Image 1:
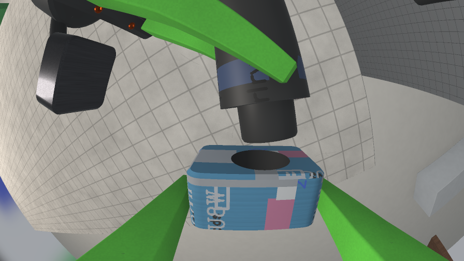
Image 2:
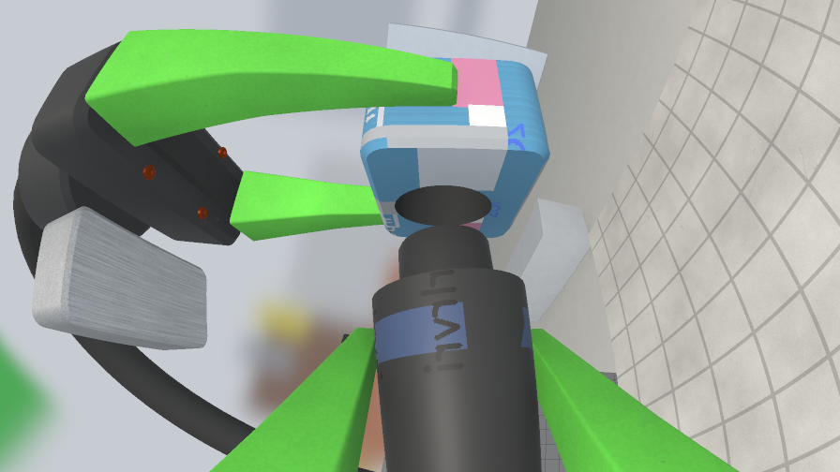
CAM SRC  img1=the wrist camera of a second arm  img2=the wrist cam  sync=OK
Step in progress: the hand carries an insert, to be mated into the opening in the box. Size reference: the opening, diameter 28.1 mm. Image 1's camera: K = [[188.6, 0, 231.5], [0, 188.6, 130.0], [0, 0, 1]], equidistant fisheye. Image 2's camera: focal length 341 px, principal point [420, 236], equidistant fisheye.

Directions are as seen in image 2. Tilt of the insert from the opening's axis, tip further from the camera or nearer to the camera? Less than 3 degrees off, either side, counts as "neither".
Further
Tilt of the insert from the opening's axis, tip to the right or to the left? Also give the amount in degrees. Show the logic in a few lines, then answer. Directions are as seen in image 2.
Tip at [443, 246]
50 mm back along its center line: [460, 426]
If it were straight, that would be at [441, 423]
The difference has a component of 18.7 px to the right
At about 3.91 px/mm, that's 18.7 / 3.91 = 4.8 mm
Its back end leans asin(4.8 / 50) = 6° that way, so its tip points to the left
=> Left, 6 degrees
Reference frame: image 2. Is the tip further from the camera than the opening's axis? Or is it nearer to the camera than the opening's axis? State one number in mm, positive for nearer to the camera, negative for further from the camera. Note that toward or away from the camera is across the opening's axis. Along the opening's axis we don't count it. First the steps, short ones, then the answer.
Image 2: tip at [443, 246], opening at [443, 208]
Image 1: tip at [269, 137], opening at [260, 158]
Let g be the gap along the axis, d the offset away from image 2's camera, and s the offset to the right in image 2
s ≈ 0.1 mm
In image 2 it looks 11.2 mm out along the axis: 0.91 g + 0.41 d = 11.2
In image 1 it looks 3.8 mm across the axis (right is positive): 0.98 d - 0.17 s = 3.8
Solving: g = 10.6 mm, d = 3.9 mm
=> -3.9
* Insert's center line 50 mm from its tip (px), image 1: [253, 33]
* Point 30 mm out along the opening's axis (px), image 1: [263, 94]
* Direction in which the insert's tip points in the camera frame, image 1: [0.15, 0.98, 0.10]
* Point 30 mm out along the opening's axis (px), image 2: [443, 312]
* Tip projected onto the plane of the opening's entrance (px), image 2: [443, 213]
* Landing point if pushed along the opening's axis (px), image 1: [268, 158]
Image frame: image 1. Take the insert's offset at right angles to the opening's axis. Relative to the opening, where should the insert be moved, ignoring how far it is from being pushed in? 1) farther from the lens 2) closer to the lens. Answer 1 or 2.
2
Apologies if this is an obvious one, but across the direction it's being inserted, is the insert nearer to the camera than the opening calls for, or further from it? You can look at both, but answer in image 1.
further
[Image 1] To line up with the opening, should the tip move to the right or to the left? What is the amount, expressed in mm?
Left, 3.8 mm
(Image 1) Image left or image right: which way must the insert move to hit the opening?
Image left
